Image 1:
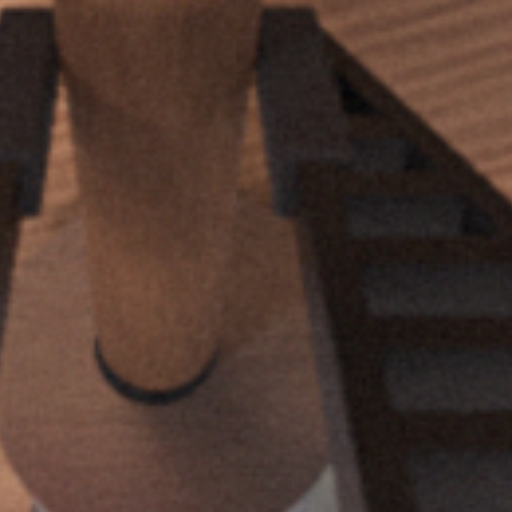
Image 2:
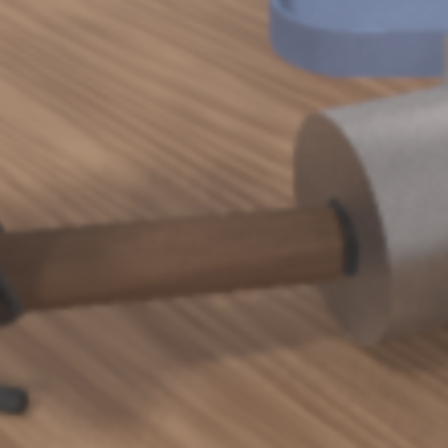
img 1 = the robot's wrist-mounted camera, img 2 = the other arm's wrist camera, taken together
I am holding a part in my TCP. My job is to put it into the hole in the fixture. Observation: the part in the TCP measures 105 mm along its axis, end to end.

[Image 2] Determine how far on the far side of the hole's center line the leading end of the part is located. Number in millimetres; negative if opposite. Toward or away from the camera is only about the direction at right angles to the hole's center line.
1.0
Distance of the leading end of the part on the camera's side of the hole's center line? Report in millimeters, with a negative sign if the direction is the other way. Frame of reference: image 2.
-1.0
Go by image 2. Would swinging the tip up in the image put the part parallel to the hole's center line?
Yes
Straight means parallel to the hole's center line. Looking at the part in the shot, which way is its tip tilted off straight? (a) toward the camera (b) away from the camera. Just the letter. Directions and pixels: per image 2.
a
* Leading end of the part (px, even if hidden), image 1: (157, 331)
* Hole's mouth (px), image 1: (156, 342)
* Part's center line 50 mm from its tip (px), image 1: (157, 196)
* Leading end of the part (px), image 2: (336, 242)
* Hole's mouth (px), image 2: (341, 237)
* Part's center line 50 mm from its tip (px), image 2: (139, 260)
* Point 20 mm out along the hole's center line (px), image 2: (267, 256)
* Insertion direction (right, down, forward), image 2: [0.93, -0.17, 0.32]
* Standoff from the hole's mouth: 1.2 mm
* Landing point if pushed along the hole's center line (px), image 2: (341, 241)
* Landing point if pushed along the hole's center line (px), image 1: (158, 334)
